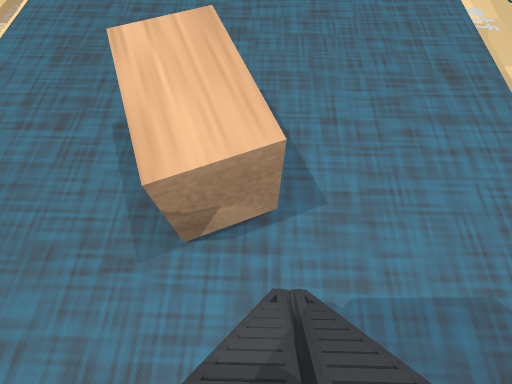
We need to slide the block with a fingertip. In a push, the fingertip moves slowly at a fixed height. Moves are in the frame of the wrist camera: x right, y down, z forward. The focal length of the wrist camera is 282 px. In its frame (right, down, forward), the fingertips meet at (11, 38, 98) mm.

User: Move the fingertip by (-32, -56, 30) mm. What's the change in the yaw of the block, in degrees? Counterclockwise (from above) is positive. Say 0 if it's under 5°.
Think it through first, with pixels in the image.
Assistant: The push goes from (288, 301) to (211, 152).
In the image, it goes mostly up.
The center of mass is at (197, 125). Projected to the push's height, it's at (195, 116).
The push's line passes through the center of mass.
Pushing up, through the center of mass, slides it with almost no turn.
Answer: 0
